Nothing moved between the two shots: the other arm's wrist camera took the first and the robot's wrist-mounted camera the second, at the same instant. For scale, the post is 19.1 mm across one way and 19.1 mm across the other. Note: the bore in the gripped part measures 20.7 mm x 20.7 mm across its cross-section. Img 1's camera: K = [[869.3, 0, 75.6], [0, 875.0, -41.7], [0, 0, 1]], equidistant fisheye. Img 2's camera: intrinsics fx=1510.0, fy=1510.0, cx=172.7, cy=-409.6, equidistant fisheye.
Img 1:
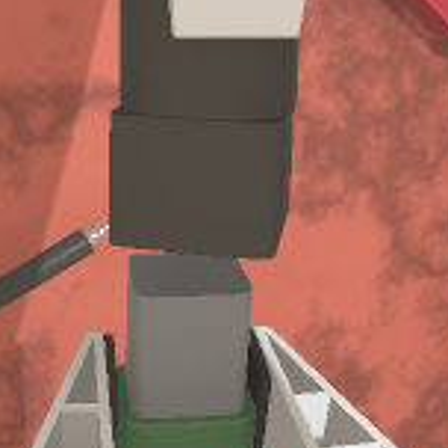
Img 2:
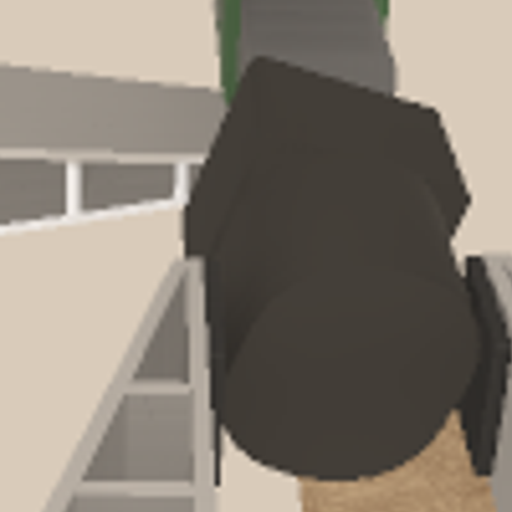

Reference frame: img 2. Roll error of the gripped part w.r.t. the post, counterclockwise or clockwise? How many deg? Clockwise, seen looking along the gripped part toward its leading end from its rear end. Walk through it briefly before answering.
Across its leading end, its midline runs from (214, 138) to (403, 194)
Matched to the post, that would run from (207, 167) to (412, 165)
So it's rolled about 19° clockwise
Answer: 19 degrees clockwise

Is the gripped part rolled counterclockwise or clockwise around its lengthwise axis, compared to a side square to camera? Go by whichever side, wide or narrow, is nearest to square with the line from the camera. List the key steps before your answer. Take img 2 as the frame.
Across its leading end, its midline runs from (214, 138) to (403, 194)
Square to the camera, that would run from (209, 185) to (411, 147)
So it's rolled about 31° clockwise
Answer: Clockwise

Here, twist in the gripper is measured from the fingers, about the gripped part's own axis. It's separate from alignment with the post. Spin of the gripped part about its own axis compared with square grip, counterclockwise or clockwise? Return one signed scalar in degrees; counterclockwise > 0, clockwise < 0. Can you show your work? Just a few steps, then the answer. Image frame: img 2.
Across its leading end, its midline runs from (214, 138) to (403, 194)
Square in the fingers, that would run from (207, 167) to (412, 165)
So it's rolled about 19° clockwise
Answer: -19

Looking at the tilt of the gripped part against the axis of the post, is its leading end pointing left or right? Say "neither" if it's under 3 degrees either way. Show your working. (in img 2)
Leading end at (310, 167)
30 mm back along its center line: (335, 300)
If it were straight, that would be at (335, 300)
The difference has a component of 0.0 px left
At about 9.33 px/mm, that's 0.0 / 9.33 = 0.0 mm
Its rear end leans asin(0.0 / 30) = 0° that way
Answer: neither

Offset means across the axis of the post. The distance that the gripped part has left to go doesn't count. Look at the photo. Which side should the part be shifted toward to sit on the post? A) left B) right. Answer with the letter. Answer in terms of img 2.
B

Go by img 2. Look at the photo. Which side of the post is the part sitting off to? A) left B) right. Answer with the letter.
A

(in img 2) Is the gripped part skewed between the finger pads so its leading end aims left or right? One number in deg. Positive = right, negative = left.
0
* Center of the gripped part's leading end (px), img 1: (204, 226)
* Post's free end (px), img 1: (187, 273)
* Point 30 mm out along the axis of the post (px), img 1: (193, 98)
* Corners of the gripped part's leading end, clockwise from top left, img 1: (146, 197), (289, 207), (274, 261), (105, 246)
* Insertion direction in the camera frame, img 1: [0.00, 1.00, 0.04]
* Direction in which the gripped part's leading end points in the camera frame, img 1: [0.00, 1.00, 0.04]
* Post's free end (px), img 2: (320, 119)
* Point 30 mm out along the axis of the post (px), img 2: (346, 241)
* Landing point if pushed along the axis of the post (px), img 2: (304, 133)
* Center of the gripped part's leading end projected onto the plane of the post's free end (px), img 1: (201, 277)
